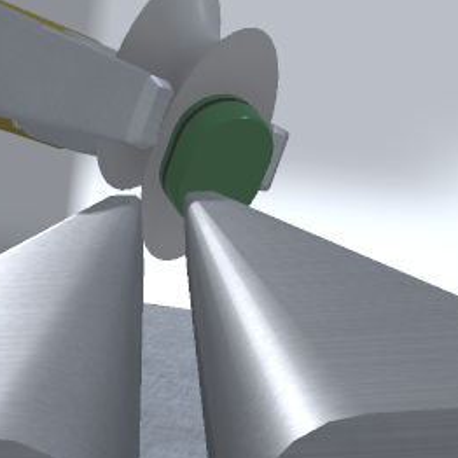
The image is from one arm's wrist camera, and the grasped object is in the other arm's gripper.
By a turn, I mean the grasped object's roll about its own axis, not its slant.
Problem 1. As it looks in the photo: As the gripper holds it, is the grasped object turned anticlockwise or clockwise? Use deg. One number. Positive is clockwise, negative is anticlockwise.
-12.9

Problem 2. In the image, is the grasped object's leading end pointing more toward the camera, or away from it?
Toward

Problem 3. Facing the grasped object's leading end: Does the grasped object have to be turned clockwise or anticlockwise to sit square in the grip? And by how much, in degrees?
Clockwise, 12.9 deg
